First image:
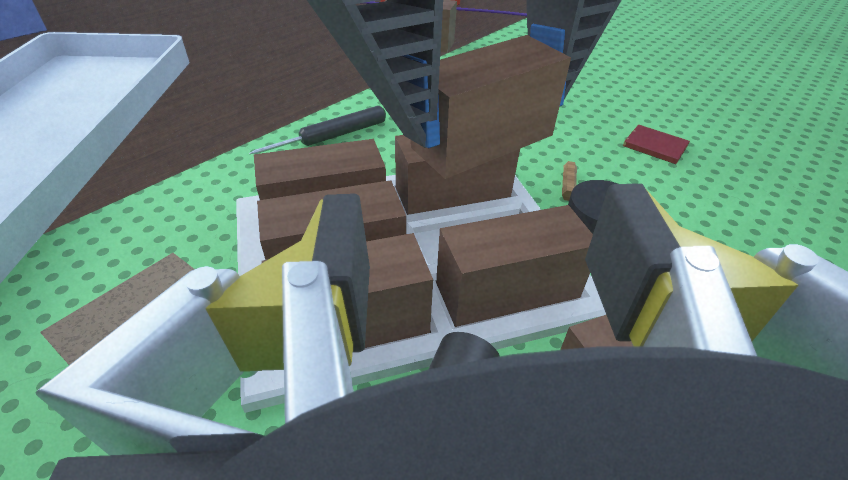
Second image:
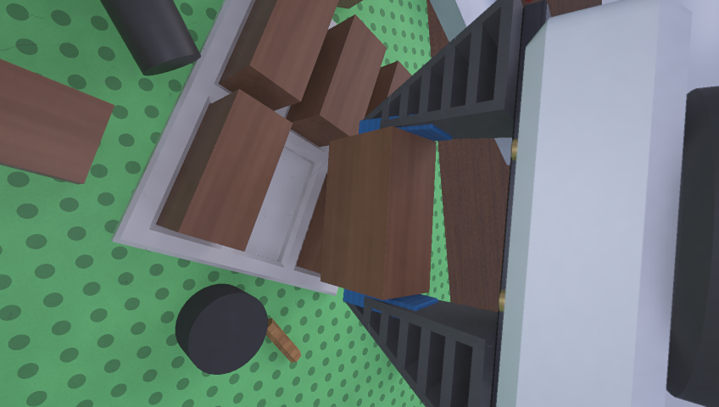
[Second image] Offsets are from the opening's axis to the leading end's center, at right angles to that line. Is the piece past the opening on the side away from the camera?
Yes
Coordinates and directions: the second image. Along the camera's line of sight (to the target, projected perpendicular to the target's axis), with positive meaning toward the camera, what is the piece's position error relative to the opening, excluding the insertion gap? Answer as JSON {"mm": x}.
{"mm": -6.5}
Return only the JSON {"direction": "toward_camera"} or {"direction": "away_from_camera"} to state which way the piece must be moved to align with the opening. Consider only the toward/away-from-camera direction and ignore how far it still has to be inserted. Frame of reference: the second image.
{"direction": "toward_camera"}
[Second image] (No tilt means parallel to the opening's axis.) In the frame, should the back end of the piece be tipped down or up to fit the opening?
down
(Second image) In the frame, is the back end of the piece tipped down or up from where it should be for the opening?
up
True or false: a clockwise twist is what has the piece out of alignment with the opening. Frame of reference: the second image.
False
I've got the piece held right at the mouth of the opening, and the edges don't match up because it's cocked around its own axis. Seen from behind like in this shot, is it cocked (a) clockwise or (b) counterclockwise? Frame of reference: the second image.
b
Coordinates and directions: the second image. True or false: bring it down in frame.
False
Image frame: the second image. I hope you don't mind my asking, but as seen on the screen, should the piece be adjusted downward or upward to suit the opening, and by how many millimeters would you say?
Upward, 2.1 mm
